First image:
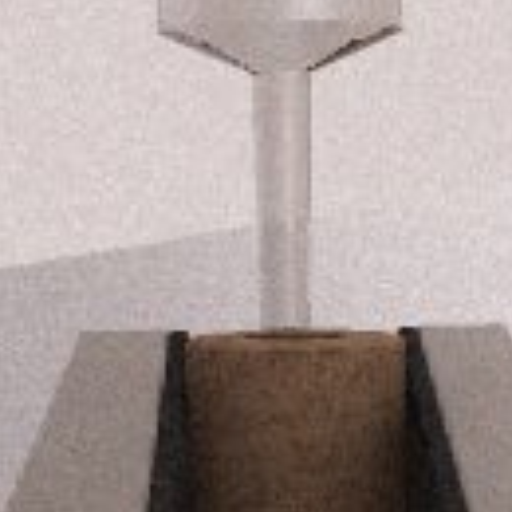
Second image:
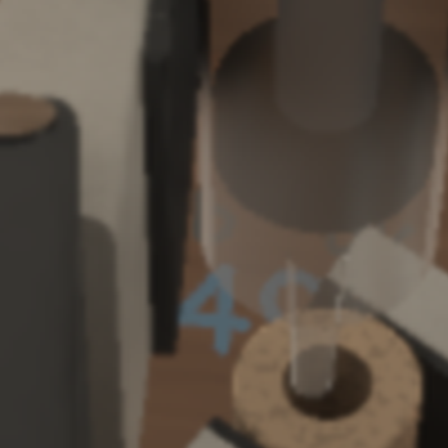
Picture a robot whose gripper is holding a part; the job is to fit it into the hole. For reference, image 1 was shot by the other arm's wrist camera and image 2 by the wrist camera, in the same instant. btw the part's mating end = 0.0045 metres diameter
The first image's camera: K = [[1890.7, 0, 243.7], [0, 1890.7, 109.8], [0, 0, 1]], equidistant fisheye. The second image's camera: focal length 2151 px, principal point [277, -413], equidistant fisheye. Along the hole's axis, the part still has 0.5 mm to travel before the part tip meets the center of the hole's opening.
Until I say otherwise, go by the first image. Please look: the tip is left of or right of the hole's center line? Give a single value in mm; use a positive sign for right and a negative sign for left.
-0.7
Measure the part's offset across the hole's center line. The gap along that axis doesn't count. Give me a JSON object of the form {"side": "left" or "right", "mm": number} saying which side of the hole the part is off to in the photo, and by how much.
{"side": "left", "mm": 0.7}
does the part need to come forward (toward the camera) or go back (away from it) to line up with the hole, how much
forward, 1.1 mm
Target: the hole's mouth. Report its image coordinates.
[295, 336]
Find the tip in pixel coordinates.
[284, 329]
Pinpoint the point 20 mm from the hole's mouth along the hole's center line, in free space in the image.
[290, 62]
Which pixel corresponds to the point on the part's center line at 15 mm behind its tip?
[281, 125]
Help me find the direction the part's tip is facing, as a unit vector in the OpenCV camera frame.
[0.01, 1.00, -0.05]
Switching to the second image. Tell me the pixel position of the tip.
[311, 379]
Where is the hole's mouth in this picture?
[327, 382]
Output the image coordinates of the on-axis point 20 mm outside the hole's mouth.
[335, 248]
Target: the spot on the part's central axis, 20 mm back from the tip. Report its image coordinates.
[318, 245]
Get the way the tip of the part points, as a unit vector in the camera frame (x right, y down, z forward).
[-0.02, 0.80, 0.60]
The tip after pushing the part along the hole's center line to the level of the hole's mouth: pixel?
[311, 381]
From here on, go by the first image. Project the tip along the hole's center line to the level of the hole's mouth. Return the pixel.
[284, 335]
